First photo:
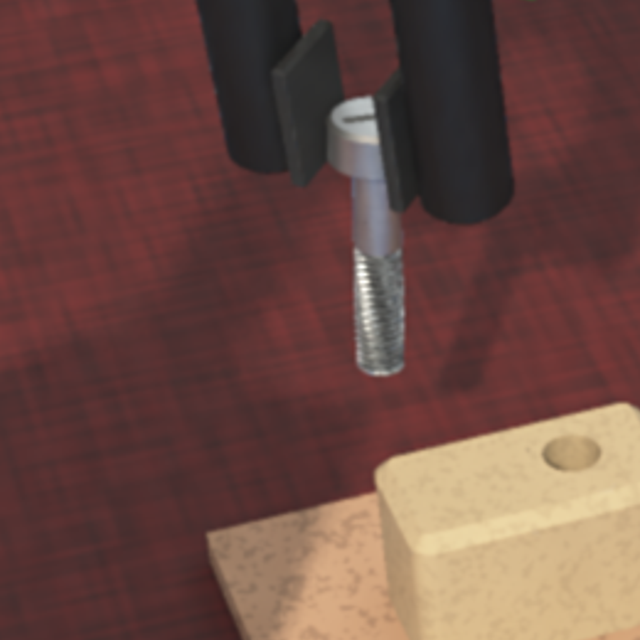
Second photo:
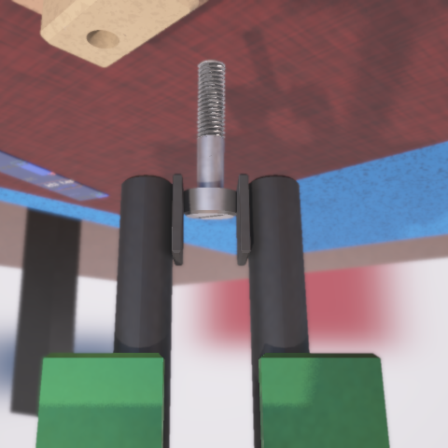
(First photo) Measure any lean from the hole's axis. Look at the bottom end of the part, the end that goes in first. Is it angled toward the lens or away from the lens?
toward
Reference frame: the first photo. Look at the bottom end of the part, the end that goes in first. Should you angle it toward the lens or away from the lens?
away
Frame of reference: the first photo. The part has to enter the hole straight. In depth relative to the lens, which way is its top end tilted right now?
Away from the lens
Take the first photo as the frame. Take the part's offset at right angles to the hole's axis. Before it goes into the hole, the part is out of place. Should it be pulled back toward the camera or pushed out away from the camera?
Pulled back
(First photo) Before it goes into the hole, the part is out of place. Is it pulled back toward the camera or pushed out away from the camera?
Pushed out
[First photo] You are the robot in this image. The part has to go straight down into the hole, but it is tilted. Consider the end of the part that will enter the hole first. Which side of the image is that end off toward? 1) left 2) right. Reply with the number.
1
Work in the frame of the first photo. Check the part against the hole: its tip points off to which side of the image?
Left
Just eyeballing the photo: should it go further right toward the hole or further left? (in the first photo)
It should go further right.
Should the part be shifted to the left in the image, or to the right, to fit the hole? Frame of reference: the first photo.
It should be shifted to the right.
